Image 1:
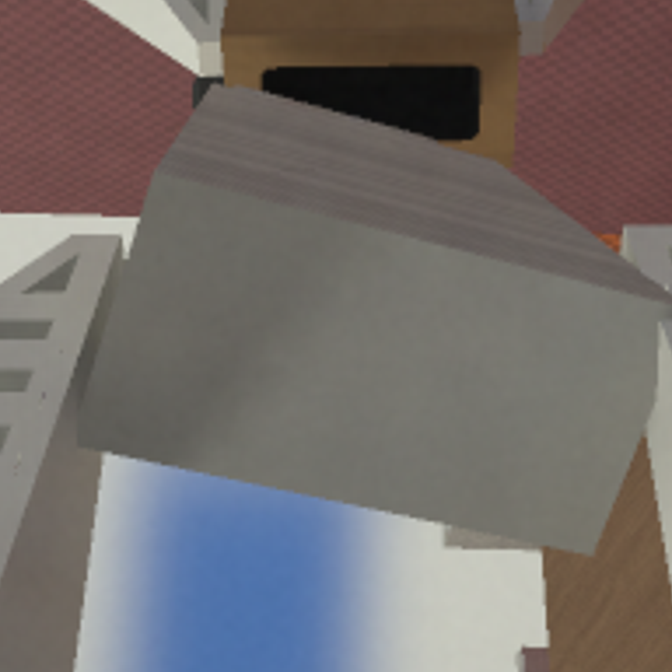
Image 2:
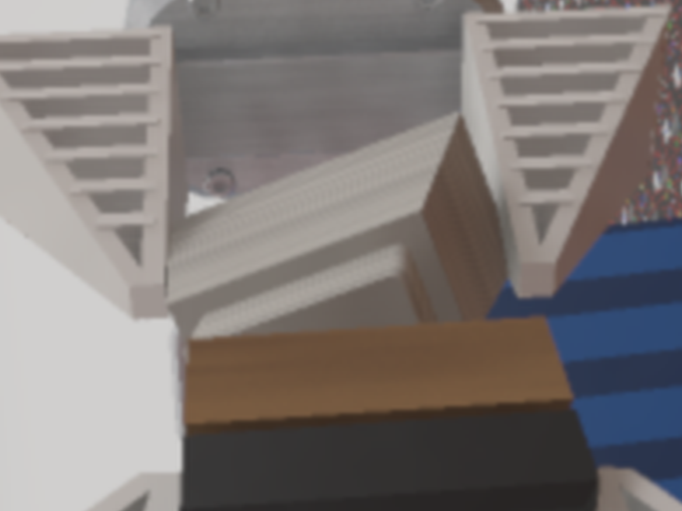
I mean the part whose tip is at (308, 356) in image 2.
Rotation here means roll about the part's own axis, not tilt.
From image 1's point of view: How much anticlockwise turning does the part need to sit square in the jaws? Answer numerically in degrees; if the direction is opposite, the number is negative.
19
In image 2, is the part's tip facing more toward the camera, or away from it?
Toward
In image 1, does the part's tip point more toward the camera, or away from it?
Away
